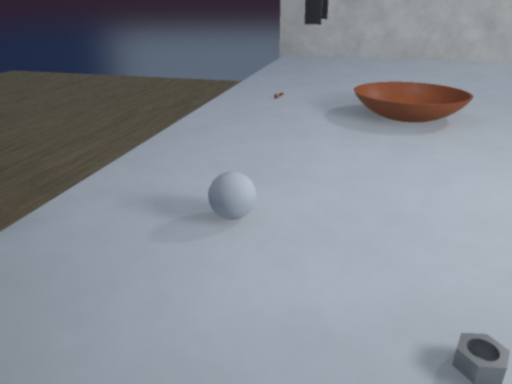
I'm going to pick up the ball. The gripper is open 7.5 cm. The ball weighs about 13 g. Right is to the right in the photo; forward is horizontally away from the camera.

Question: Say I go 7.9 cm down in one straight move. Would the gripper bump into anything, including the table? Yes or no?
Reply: No
